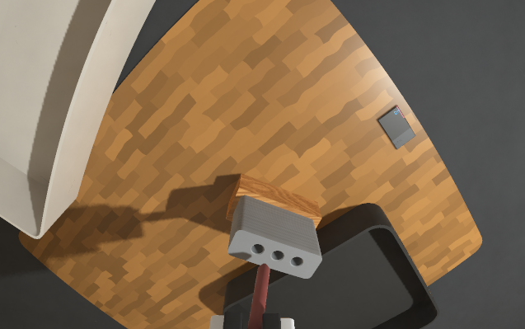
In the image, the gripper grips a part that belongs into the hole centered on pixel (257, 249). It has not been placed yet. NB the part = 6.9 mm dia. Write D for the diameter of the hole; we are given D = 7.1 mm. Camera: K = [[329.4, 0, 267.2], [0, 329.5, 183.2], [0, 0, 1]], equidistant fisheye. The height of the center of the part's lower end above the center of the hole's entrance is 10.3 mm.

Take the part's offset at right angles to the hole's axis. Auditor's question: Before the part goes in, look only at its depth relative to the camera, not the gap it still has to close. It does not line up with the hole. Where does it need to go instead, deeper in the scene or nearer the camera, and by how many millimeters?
Nearer the camera, 3.1 mm
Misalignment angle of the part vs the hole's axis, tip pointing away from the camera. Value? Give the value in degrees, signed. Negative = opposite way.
0
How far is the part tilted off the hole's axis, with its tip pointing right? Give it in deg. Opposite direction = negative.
5
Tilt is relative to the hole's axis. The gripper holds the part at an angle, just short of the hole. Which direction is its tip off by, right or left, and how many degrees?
Right, 5 degrees
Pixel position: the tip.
(264, 264)
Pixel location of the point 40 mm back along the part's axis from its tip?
(256, 317)
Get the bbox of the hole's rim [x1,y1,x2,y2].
[251, 244, 263, 254]
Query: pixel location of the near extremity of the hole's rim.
(257, 244)
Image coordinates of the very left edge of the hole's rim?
(251, 249)
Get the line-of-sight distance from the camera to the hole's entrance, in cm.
19.5 cm
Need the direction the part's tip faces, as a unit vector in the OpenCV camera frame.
[0.09, -0.44, 0.89]
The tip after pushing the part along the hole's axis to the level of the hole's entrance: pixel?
(264, 253)
